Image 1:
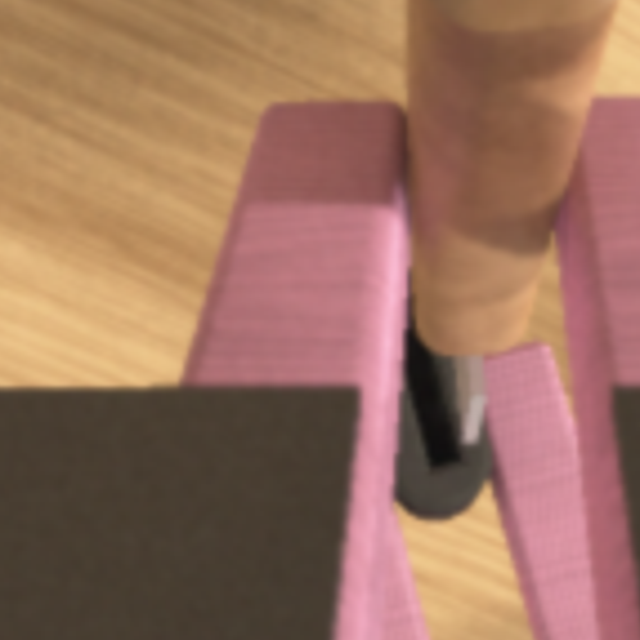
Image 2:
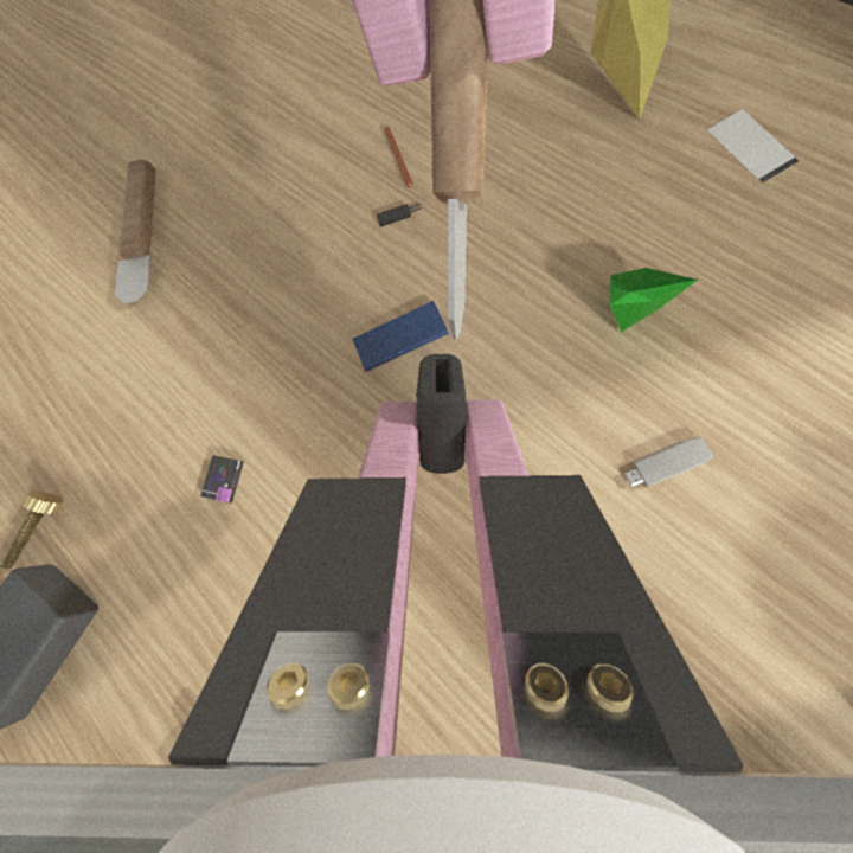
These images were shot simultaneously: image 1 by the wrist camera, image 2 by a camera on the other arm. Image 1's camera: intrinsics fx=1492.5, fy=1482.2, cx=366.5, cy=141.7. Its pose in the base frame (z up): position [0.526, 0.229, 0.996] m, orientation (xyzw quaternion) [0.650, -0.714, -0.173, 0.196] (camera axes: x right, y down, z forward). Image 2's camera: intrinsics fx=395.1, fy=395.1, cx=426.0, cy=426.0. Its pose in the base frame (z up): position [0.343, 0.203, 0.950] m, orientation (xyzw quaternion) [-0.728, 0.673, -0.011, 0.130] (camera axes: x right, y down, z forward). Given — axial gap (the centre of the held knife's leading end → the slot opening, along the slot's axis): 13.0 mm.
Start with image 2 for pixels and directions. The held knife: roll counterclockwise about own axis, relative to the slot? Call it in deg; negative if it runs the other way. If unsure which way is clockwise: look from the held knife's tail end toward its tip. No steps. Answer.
-10
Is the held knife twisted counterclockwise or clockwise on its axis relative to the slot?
Clockwise
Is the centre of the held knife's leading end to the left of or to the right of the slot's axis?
Right
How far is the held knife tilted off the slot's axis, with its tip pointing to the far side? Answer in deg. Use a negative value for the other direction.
-3
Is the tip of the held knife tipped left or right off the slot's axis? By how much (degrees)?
0°
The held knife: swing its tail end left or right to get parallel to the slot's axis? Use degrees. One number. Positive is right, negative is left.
0
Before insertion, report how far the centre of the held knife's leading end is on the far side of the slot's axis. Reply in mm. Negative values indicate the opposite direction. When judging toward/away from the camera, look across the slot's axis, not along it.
-2
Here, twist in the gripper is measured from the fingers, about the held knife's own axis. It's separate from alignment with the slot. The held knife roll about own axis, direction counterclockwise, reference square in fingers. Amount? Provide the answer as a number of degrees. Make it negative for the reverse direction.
5
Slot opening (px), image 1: [418, 362]
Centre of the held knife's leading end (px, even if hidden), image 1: [457, 354]
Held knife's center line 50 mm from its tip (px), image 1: [470, 245]
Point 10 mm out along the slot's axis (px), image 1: [418, 350]
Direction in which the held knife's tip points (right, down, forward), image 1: [0.03, 0.37, 0.93]
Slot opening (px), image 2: [442, 372]
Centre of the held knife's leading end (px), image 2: [457, 336]
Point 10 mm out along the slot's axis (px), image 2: [441, 343]
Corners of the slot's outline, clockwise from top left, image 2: [435, 356], [448, 356], [450, 391], [435, 391]
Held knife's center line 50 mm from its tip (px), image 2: [459, 145]
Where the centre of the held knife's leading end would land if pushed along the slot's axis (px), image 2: [456, 374]
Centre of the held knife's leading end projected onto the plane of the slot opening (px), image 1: [453, 369]
